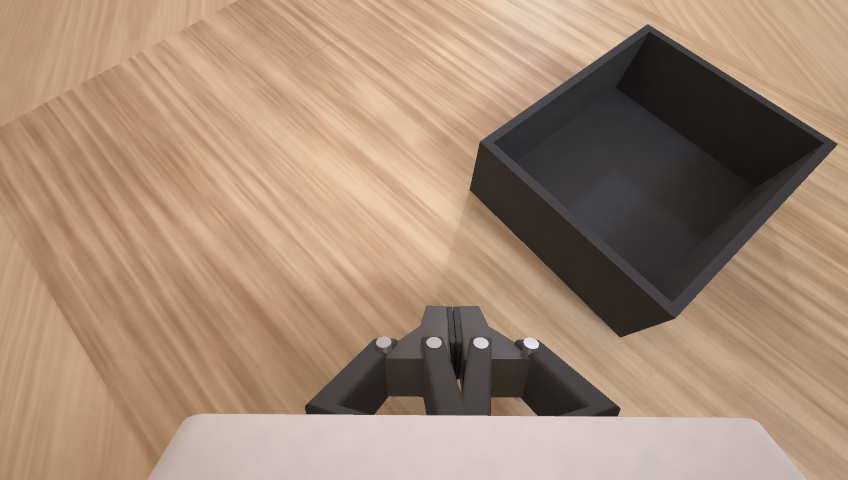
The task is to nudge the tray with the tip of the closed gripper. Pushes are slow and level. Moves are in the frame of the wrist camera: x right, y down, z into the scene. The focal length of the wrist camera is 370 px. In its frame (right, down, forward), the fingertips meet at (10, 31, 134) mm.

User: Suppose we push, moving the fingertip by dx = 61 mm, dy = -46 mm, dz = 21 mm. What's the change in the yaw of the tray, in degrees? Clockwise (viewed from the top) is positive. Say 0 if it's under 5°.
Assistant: 0

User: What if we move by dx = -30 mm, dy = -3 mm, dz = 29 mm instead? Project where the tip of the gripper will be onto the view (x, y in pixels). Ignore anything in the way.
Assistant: (378, 301)

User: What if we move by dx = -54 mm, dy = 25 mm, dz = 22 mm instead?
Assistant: (320, 372)

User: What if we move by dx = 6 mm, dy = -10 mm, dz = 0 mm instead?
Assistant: (468, 296)

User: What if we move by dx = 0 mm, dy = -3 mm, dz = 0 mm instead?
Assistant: (451, 316)

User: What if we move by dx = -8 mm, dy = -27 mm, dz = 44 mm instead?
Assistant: (427, 247)

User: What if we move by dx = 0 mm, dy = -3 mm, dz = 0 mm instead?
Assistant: (451, 316)
